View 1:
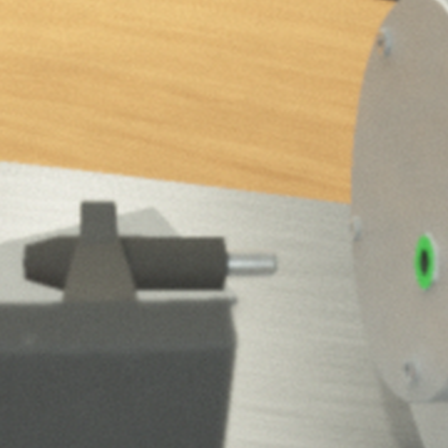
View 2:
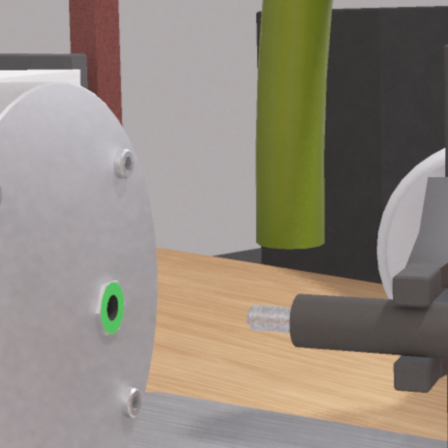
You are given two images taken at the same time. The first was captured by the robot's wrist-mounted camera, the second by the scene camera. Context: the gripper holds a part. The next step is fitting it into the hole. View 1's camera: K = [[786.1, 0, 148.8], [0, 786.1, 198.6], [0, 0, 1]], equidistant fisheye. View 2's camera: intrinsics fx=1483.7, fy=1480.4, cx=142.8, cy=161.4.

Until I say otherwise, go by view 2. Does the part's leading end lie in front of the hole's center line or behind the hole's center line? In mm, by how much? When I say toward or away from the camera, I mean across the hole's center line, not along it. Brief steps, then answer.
View 2: tip at (250, 317), hole at (112, 307)
View 1: tip at (275, 263), hole at (424, 262)
Let g be the gap along the axis, d the offset away from view 2's camera, and s the offset downward in view 2
s ≈ 0.0 mm
In view 2 it looks 29.8 mm out along the axis: 0.9 g + 0.44 d = 29.8
In view 1 it looks 0.2 mm across the axis (down is positive): 0.74 d + 0.67 s = 0.2
Solving: g = 33.0 mm, d = 0.3 mm
So: Behind, 0.3 mm
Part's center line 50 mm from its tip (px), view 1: (34, 262)
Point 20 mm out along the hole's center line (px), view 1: (336, 262)
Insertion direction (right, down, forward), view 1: [1.00, 0.01, 0.02]
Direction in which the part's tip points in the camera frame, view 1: [1.00, 0.01, 0.02]
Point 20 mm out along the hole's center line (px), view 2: (193, 313)
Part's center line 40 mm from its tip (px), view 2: (432, 329)
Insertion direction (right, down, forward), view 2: [-0.90, -0.02, 0.43]
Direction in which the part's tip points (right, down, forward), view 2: [-0.90, -0.02, 0.43]
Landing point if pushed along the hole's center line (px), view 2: (112, 308)
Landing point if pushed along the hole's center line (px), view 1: (424, 262)

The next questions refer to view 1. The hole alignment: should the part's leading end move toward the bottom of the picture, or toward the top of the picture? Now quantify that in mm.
Up, 0.2 mm
